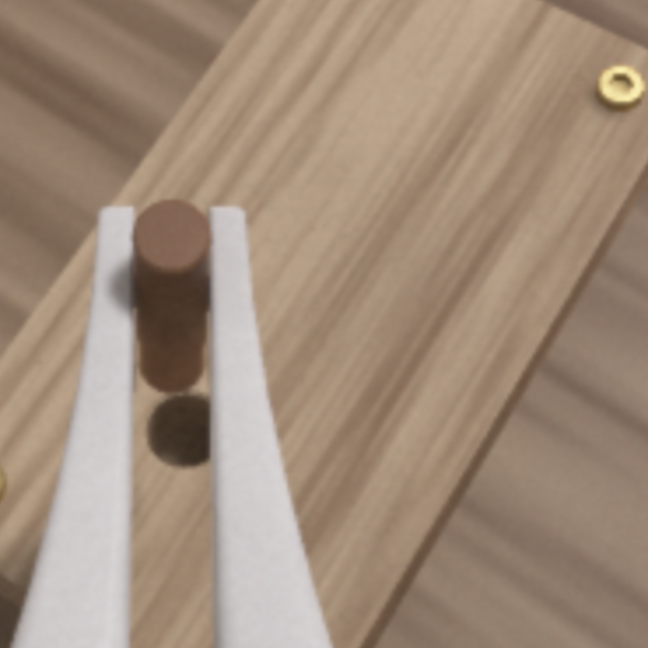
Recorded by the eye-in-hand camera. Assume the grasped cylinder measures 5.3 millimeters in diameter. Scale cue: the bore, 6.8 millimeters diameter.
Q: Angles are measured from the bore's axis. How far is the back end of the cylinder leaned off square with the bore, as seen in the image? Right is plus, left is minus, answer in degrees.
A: 3°
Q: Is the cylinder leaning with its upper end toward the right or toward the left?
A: Its upper end is leaning toward the right.
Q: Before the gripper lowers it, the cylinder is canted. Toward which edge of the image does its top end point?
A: Right
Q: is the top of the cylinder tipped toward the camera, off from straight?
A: yes
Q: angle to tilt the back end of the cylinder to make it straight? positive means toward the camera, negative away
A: -6°
